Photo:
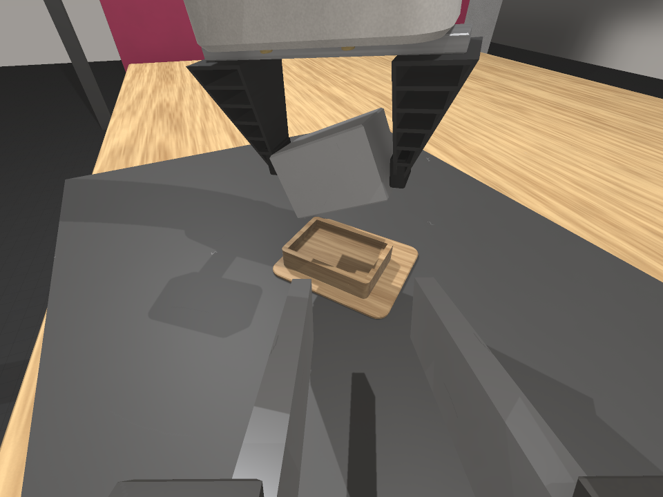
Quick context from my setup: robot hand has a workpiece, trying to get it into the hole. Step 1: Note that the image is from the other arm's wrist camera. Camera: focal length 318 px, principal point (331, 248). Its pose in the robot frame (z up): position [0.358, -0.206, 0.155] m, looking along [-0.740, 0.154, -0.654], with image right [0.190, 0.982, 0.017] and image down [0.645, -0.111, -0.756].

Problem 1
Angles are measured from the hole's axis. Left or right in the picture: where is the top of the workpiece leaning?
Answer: Left
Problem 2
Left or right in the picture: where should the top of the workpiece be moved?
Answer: Right
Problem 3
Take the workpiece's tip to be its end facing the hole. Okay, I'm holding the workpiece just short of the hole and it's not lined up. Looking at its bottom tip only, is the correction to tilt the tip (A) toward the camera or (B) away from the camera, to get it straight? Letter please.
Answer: B
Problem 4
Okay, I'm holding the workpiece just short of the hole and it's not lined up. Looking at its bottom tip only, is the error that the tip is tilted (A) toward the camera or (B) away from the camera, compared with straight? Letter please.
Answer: A
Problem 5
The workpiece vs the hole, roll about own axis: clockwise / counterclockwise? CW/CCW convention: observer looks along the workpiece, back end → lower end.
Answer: counterclockwise
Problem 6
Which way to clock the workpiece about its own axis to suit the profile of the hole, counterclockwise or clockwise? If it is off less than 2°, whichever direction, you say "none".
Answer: clockwise
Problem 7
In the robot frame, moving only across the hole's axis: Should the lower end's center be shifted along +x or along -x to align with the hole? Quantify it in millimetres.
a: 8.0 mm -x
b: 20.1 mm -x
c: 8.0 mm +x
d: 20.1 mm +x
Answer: a
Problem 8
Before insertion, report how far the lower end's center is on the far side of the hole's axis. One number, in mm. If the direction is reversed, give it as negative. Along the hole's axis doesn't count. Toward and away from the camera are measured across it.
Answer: -6.8
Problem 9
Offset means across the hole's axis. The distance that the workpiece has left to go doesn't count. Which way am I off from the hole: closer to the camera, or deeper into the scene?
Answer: Closer to the camera.
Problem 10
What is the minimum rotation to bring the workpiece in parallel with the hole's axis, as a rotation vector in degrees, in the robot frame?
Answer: [-20, 17, 0]
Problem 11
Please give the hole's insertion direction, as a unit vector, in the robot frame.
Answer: [0.00, 0.00, -1.00]
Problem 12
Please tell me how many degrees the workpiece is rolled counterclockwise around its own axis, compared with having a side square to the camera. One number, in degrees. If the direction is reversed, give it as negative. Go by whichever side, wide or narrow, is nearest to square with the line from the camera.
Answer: -27
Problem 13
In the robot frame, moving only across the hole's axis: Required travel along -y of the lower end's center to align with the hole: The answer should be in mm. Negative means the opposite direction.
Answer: 3.9
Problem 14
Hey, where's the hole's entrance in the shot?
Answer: (338, 246)
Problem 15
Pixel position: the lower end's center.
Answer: (350, 196)
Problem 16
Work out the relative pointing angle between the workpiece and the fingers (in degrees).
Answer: 21°
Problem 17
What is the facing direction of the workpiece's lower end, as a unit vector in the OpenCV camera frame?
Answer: [0.36, 0.83, 0.43]
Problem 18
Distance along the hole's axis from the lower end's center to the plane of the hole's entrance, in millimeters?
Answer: 42.8 mm
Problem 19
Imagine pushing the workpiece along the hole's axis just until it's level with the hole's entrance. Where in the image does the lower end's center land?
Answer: (346, 253)
